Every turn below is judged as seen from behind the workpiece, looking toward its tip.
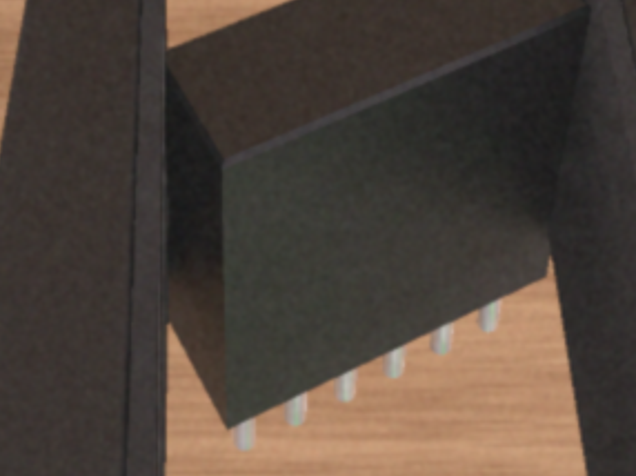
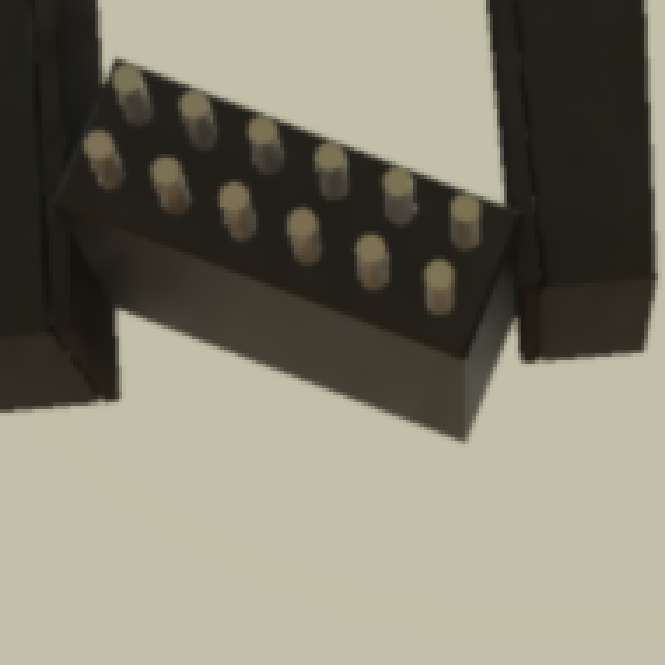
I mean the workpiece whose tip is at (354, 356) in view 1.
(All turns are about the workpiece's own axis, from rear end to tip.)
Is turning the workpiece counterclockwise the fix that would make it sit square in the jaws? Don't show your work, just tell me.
no

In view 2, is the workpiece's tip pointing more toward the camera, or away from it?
toward

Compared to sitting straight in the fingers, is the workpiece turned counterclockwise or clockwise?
counterclockwise
